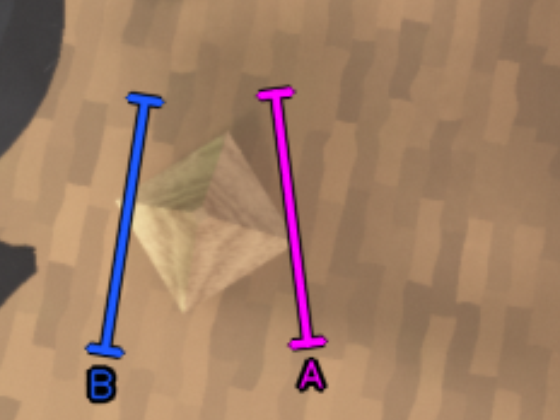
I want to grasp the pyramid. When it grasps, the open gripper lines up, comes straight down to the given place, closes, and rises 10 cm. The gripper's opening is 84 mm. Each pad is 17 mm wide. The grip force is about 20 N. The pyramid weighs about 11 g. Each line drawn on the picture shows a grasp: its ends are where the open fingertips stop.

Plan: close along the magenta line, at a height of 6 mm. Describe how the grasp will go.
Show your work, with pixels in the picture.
Open fingertips: (275, 93) and (307, 342)
Way in: clear.
The fingers overlap it by 3 mm from their tips.
They meet a corner or a slope.
That's too steep for friction to hold.
Answer: It slips out of the fingers as they lift.
